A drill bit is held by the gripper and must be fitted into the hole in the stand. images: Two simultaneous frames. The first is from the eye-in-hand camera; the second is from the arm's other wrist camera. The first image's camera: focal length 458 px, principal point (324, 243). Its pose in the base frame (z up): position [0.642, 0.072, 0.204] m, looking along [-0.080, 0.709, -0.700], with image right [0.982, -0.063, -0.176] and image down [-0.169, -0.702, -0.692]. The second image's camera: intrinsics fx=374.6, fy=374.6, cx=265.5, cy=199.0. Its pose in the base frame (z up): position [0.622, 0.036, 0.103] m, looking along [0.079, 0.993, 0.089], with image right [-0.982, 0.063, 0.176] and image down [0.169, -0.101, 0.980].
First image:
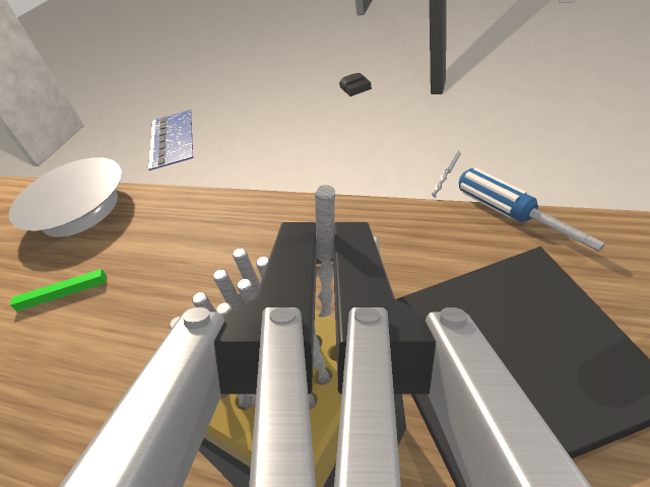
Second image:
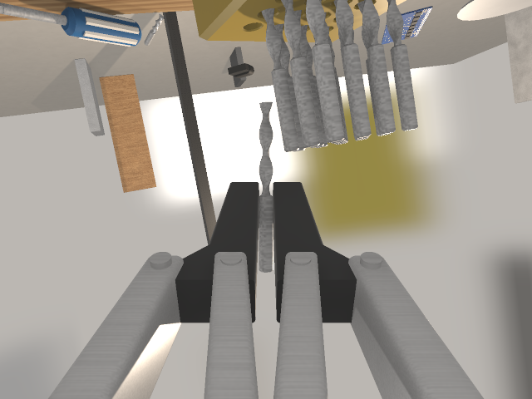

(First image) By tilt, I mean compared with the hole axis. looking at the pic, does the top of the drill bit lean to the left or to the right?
right
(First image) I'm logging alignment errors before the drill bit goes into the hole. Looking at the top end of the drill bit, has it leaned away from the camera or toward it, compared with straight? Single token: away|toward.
toward
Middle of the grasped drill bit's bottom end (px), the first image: (325, 313)
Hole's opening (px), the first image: (336, 352)
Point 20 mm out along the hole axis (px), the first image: (327, 321)
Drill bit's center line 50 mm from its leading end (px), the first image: (325, 207)
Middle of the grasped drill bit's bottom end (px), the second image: (265, 102)
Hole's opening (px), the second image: (252, 27)
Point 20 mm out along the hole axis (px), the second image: (263, 89)
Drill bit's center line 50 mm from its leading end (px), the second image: (265, 254)
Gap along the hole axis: 24.5 mm
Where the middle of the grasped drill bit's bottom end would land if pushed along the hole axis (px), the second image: (252, 27)
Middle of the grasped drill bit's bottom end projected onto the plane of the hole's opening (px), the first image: (336, 352)
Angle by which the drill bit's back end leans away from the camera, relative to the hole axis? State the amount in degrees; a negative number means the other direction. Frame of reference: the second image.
-6
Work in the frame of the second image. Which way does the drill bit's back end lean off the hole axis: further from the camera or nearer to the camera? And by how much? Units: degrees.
Nearer, 6°
